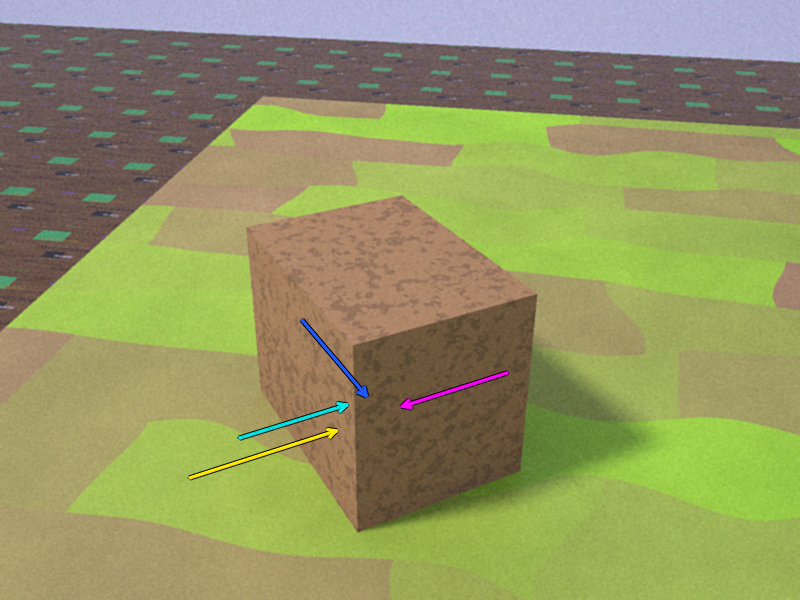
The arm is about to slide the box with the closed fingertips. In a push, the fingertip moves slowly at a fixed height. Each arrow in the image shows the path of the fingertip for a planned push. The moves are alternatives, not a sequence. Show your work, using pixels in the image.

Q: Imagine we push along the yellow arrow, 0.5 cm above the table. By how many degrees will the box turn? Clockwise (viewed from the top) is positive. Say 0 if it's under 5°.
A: Center of mass: (381, 347)
Path: (189, 477) to (336, 430)
The line of the push goes through the center of mass.
That leaves almost no lever to turn it.
Answer: 0

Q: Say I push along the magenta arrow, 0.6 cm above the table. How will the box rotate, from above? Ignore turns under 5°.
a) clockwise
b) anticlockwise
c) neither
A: Center of mass: (381, 347)
Path: (507, 372) to (402, 406)
The line of the push goes through the center of mass.
That leaves almost no lever to turn it.
Answer: c
